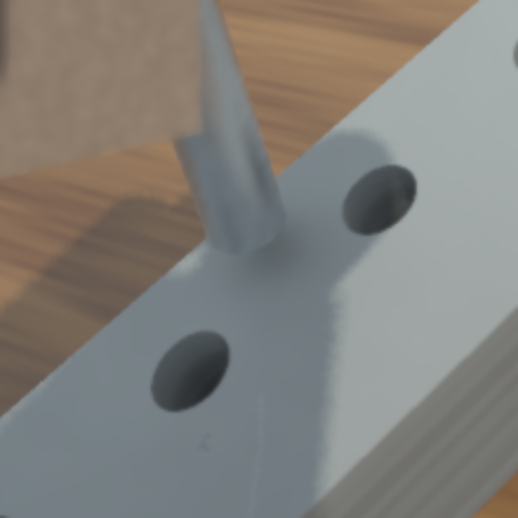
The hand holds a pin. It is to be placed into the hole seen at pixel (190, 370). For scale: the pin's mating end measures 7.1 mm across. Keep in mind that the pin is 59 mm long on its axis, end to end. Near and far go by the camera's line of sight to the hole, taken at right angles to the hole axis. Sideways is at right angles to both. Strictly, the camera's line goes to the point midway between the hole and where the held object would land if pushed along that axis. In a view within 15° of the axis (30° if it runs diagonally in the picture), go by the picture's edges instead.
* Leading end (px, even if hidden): (248, 228)
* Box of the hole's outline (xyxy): [151, 330, 229, 411]
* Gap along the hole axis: 2.1 mm
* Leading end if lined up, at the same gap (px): (177, 358)
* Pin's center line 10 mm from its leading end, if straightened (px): (190, 165)
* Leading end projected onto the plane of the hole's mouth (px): (259, 240)

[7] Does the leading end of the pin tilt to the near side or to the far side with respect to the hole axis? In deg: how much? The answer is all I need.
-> 6 degrees to the far side

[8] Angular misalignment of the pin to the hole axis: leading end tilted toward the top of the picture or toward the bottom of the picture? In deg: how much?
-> 15 degrees down

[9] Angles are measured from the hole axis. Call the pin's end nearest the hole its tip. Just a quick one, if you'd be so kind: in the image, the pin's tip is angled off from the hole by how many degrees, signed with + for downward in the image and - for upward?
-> +15°

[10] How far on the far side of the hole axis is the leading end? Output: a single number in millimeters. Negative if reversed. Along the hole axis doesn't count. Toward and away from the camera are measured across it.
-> 5.4

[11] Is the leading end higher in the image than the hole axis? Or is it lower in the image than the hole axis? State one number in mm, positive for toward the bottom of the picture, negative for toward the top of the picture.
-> -11.5
